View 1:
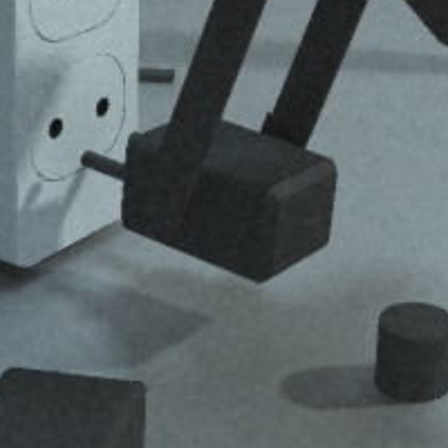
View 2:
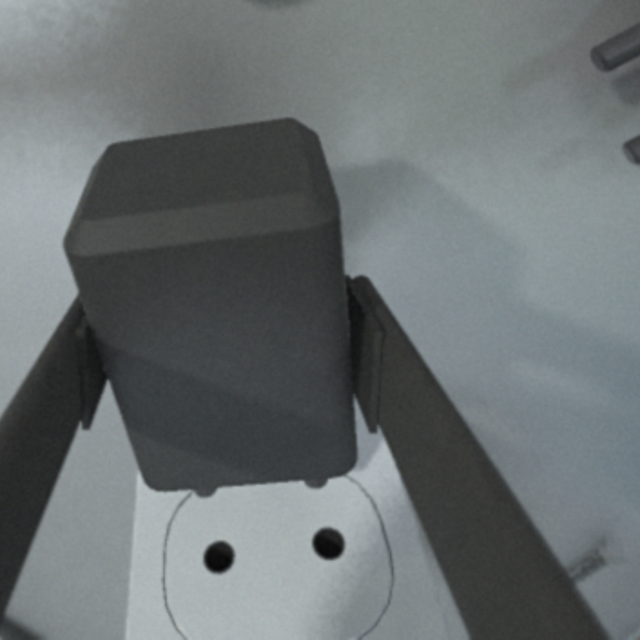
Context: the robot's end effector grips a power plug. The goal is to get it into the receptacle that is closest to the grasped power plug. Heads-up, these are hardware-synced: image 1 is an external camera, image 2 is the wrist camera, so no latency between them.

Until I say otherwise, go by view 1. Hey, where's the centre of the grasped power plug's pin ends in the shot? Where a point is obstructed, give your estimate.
[108, 147]
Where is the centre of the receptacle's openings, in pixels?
[79, 117]
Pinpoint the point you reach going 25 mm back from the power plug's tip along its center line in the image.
[183, 176]
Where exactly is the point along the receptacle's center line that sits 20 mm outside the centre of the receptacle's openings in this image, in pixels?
[139, 135]
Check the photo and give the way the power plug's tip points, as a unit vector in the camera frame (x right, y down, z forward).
[-0.85, -0.27, 0.46]
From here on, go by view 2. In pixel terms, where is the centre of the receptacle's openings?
[273, 550]
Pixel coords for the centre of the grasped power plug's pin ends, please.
[260, 484]
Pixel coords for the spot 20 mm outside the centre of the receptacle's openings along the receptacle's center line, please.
[257, 482]
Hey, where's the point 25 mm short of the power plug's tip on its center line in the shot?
[240, 381]
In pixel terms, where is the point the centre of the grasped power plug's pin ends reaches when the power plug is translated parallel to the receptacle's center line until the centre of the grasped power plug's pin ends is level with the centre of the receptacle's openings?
[267, 515]
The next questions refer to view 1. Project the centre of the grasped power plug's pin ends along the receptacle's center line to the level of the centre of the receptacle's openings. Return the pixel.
[80, 139]
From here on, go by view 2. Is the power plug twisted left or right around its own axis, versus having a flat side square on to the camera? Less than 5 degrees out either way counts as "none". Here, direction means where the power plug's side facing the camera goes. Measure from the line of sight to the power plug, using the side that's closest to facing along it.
Left
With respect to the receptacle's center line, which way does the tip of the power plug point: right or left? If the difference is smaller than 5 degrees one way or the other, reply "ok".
ok
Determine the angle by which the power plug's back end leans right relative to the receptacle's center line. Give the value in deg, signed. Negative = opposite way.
1
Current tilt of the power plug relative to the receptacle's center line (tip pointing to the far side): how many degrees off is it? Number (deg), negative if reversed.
-3
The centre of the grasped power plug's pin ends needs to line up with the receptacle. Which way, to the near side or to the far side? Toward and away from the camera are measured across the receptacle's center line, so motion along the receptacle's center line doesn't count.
Near side
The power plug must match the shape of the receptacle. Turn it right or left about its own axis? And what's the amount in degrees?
2 degrees right
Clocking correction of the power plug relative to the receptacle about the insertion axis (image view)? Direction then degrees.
CCW 2 deg
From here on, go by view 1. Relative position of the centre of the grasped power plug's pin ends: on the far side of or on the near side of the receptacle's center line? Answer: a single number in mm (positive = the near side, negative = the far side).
-3.3
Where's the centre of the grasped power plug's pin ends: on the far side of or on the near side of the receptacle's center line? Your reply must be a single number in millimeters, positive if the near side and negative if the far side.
-3.3
